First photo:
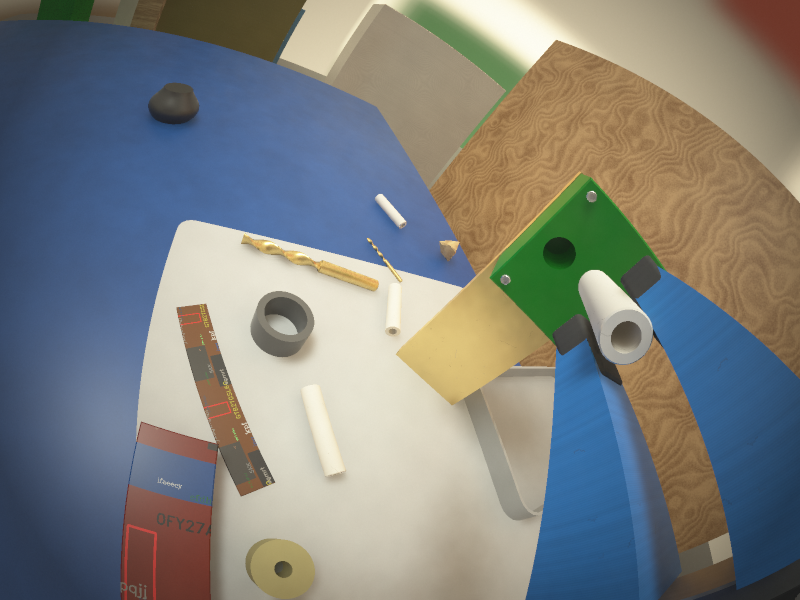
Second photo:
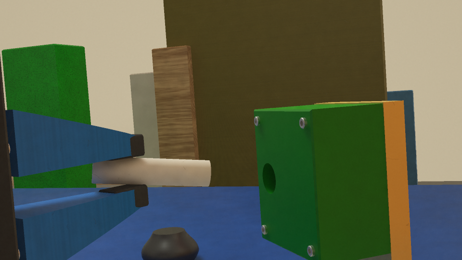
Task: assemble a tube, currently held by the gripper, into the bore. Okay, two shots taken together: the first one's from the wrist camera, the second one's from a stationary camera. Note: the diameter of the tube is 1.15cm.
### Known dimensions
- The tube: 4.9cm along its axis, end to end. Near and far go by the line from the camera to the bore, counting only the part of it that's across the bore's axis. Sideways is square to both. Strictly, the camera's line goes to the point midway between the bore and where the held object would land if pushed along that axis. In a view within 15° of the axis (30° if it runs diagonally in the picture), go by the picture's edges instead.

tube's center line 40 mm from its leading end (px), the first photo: (617, 322)
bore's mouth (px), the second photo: (269, 178)
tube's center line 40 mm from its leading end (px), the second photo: (115, 170)
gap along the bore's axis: 32.8 mm
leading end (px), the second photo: (208, 173)
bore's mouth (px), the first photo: (559, 253)
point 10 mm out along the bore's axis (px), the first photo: (560, 260)
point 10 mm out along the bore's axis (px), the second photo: (249, 180)
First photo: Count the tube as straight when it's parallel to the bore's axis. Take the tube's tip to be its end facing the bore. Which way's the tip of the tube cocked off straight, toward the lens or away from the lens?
Away
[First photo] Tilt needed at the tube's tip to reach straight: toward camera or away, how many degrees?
Toward, 11°
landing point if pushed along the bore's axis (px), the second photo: (276, 165)
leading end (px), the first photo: (594, 287)
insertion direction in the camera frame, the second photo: [0.93, -0.09, 0.36]
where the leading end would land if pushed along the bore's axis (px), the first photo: (584, 257)
